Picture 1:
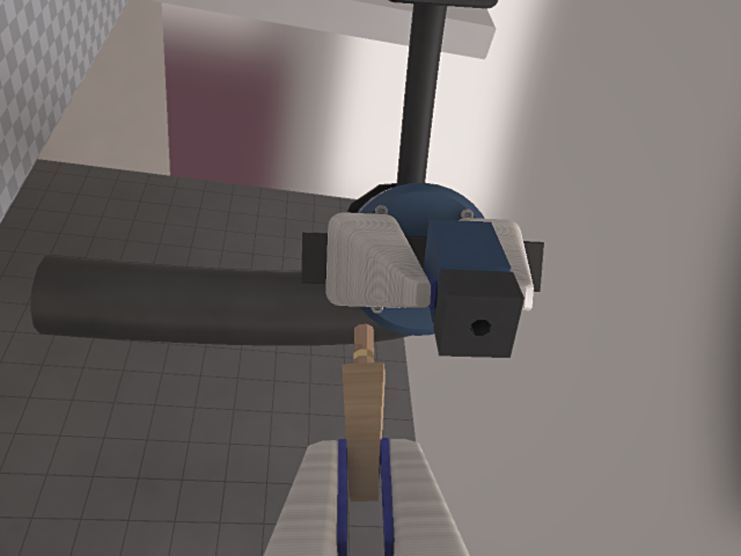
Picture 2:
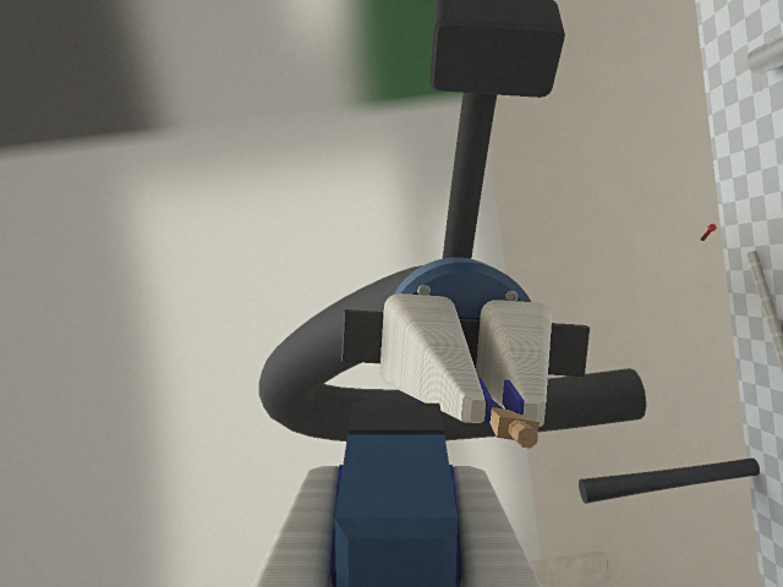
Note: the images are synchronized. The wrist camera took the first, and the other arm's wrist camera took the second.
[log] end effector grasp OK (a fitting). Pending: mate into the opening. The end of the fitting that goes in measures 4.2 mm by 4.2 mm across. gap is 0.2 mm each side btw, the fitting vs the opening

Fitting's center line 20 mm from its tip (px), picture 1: (363, 410)
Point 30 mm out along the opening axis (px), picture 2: (396, 383)
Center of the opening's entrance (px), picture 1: (480, 328)
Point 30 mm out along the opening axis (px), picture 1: (509, 423)
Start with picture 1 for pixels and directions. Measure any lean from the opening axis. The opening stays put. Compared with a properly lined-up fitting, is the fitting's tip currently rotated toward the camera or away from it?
The tip is rotated 18° toward the camera.
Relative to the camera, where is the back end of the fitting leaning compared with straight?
Away from the camera
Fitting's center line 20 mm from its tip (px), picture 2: (510, 423)
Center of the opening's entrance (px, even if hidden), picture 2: (396, 442)
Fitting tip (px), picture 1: (363, 329)
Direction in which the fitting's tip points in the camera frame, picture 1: [-0.01, -0.77, 0.63]
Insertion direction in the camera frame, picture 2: [0.00, 0.27, -0.96]
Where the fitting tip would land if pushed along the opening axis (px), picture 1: (363, 324)
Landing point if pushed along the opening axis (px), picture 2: (529, 442)
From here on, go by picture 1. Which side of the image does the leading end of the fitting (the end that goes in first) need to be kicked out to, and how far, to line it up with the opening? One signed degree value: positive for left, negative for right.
4°
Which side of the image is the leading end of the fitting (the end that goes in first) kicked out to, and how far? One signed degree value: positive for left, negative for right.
-4°
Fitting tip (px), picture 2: (527, 437)
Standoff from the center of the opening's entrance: 1.9 mm
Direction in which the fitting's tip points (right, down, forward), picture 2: [0.00, -0.05, -1.00]
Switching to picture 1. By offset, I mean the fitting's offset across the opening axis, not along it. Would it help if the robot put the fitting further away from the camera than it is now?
Yes
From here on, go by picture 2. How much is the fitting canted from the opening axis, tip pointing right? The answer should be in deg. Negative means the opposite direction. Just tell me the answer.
4
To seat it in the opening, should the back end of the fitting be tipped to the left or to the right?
right
